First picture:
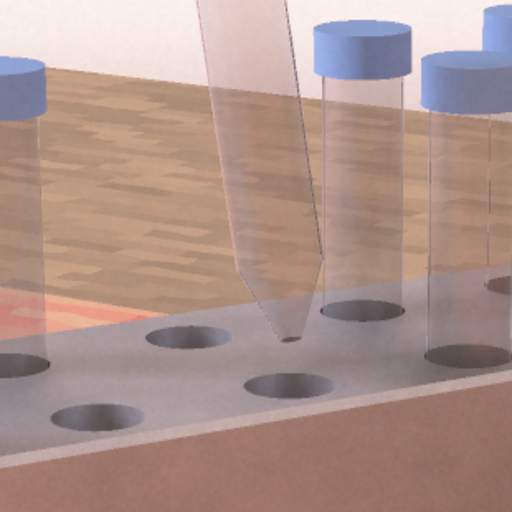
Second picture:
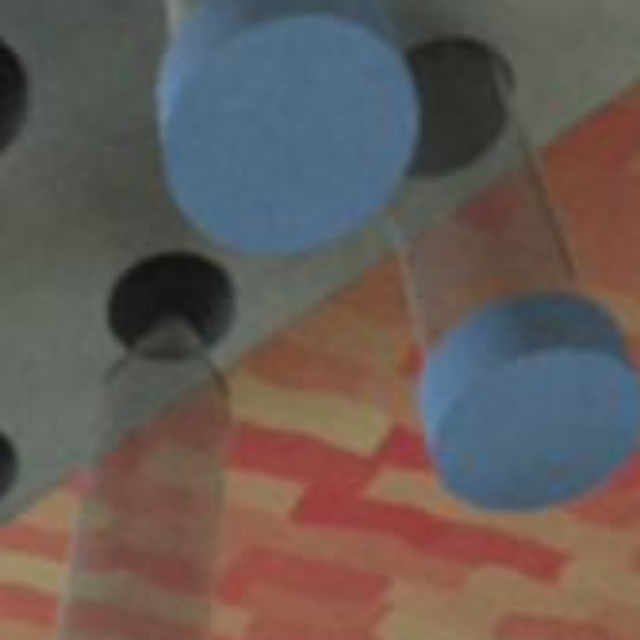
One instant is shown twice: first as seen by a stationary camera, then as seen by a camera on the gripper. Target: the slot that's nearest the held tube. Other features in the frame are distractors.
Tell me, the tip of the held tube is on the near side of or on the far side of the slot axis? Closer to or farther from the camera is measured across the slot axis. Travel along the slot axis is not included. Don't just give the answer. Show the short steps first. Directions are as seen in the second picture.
The second picture: tip at (174, 330), slot at (172, 309)
The first picture: tip at (291, 339), slot at (290, 385)
Let g be the gap along the axis, d the offset away from the second picture's camera, and s the offset to the right in the second picture
s ≈ 0.0 mm
In the second picture it looks 2.7 mm out along the axis: 0.59 g + 0.81 d = 2.7
In the first picture it looks 8.9 mm out along the axis: 0.96 g - 0.28 d - 0.02 s = 8.9
Solving: g = 8.4 mm, d = -2.8 mm
=> Near side
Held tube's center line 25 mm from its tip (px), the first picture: (272, 213)
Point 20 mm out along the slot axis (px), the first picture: (289, 285)
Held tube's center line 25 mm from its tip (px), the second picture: (157, 456)
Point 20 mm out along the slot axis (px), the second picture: (180, 403)
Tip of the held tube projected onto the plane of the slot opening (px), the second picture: (170, 291)
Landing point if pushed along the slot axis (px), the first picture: (291, 381)
